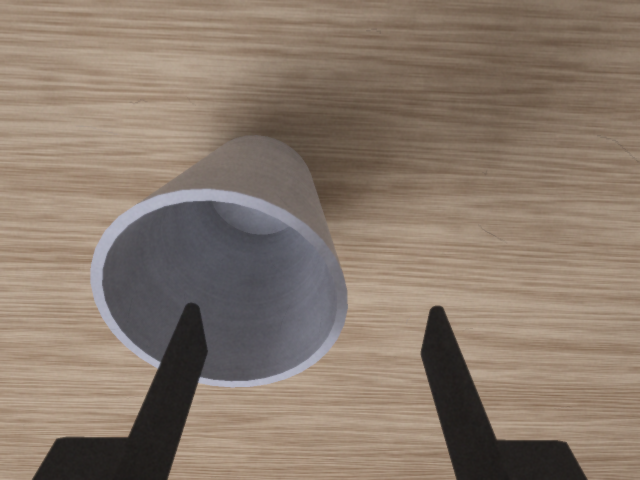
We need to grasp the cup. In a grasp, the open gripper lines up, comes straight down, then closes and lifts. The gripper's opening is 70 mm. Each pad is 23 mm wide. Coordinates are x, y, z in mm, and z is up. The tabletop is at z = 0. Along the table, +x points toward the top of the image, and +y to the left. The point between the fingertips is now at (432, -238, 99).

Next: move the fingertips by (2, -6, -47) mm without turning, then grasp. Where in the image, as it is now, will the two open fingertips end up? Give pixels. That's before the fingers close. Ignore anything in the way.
(246, 244) and (412, 246)

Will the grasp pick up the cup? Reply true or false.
true

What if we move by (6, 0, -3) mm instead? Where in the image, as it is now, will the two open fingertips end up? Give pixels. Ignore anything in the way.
(204, 307) and (424, 309)

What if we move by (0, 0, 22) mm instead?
(184, 385) and (442, 387)
